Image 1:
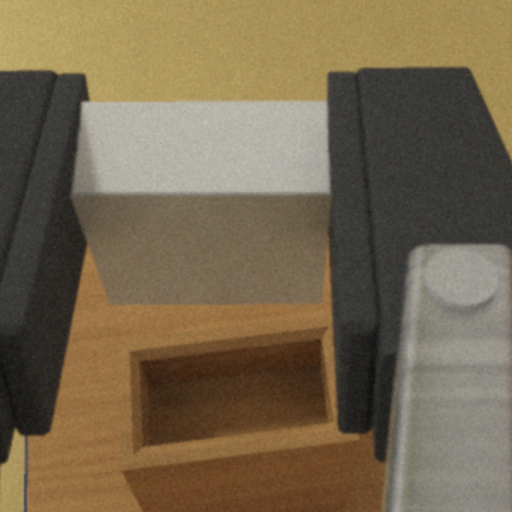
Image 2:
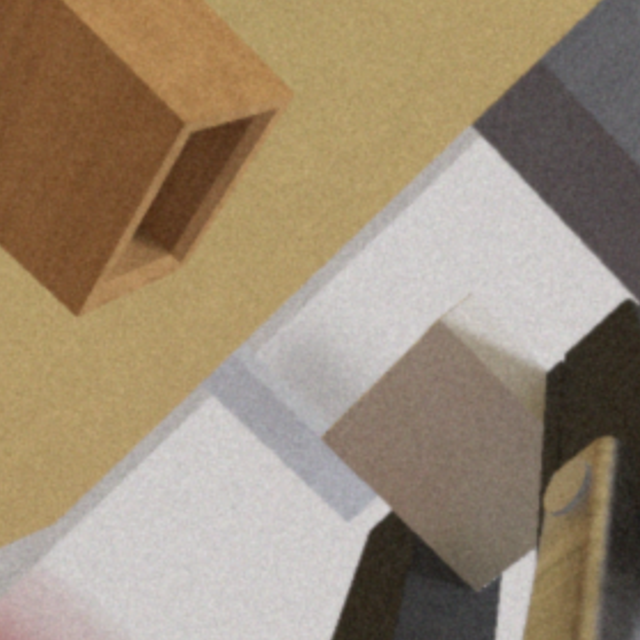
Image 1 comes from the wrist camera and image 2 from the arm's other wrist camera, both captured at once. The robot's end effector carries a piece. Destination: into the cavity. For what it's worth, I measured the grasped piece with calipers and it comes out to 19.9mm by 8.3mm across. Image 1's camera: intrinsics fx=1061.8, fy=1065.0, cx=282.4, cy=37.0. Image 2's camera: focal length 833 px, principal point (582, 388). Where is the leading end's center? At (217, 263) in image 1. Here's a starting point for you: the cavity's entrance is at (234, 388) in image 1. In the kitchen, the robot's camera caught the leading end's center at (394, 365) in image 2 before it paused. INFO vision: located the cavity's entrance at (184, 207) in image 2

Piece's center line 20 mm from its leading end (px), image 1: (205, 164)
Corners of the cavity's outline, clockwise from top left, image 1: (138, 358), (322, 335), (334, 420), (142, 444)
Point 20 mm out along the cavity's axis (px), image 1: (225, 324)
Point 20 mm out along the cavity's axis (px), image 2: (341, 361)
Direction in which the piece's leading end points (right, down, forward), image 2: [-0.69, -0.72, -0.13]
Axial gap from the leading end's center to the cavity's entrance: 23.7 mm
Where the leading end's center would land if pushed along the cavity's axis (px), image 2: (220, 193)
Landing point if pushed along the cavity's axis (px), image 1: (229, 347)
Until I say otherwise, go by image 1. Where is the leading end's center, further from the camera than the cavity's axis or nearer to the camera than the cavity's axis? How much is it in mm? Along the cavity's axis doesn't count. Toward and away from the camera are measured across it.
Further, 4.8 mm
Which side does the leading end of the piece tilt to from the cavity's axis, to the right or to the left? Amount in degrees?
0°
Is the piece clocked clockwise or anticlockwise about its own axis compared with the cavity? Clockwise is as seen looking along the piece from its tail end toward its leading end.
Clockwise
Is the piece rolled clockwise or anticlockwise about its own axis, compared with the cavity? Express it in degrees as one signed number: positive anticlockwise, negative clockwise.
-7
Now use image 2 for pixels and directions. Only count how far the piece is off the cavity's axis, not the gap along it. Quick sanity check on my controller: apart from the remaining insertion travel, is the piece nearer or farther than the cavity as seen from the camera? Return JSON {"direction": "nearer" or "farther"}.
{"direction": "farther"}
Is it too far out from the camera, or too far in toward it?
Too far out from the camera, 3.4 mm.
